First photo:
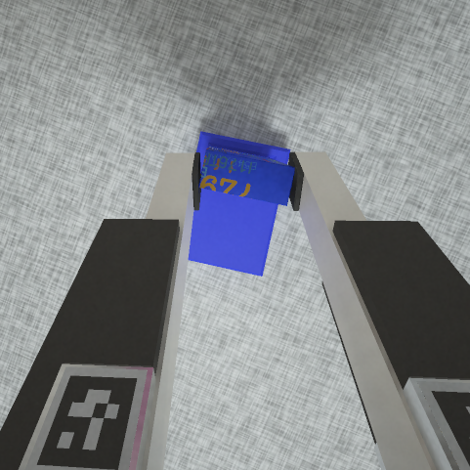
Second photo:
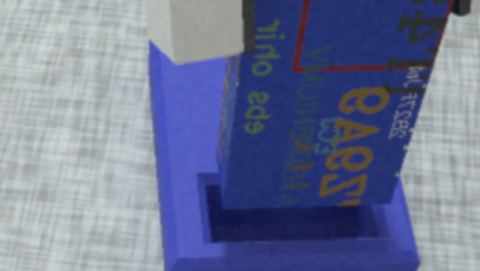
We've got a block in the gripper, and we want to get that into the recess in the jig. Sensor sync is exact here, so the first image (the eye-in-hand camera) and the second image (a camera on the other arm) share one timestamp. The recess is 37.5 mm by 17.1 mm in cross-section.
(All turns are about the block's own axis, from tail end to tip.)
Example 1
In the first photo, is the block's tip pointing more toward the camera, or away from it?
Away
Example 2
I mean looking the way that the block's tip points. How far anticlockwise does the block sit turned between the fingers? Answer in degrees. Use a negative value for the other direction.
-12.1
